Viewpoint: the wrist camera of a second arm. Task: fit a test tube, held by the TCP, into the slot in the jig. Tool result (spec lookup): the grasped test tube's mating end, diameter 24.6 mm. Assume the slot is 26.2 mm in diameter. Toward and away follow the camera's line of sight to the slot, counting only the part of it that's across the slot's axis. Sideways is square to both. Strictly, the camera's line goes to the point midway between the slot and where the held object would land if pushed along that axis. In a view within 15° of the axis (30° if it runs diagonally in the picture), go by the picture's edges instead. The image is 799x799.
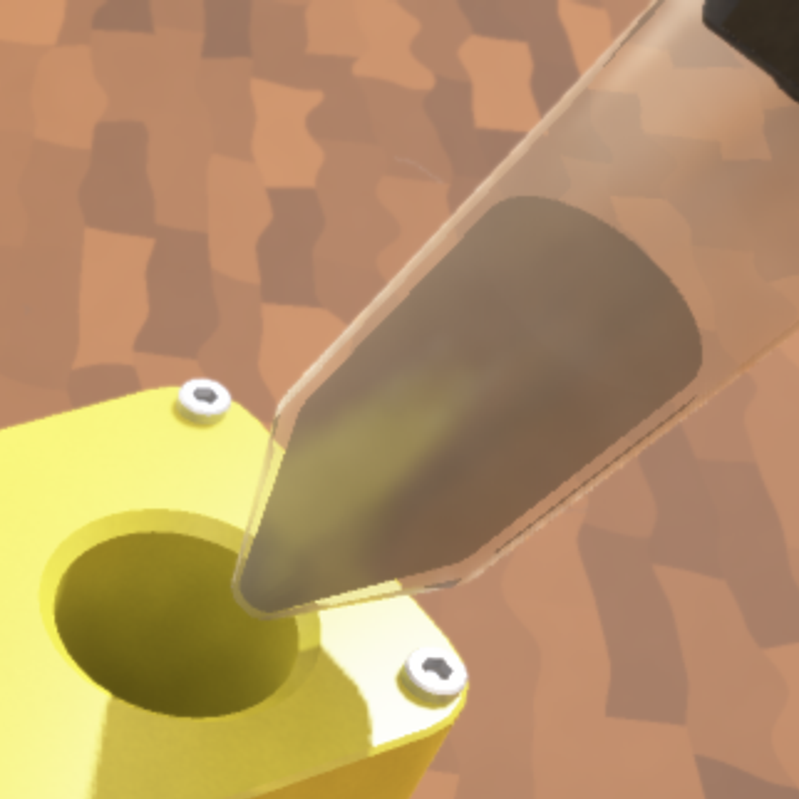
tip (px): [256, 595]
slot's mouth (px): [178, 608]
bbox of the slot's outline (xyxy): [56, 520, 303, 707]
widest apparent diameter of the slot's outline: 252 px
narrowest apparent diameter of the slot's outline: 179 px
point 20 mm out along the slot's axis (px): [221, 475]
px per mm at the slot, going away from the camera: 6.9
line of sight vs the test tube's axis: 47°
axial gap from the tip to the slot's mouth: 1.2 mm
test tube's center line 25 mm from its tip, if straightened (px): [322, 422]
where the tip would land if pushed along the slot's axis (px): [254, 602]
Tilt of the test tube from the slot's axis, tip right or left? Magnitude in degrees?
19° left
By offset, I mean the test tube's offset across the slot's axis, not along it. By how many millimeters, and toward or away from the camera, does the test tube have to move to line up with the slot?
4.3 mm toward the camera.
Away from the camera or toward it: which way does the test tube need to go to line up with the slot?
toward
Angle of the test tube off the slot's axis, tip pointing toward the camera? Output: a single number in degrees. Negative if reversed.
-1
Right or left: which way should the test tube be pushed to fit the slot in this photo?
It should be pushed to the left.
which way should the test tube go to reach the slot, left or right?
left
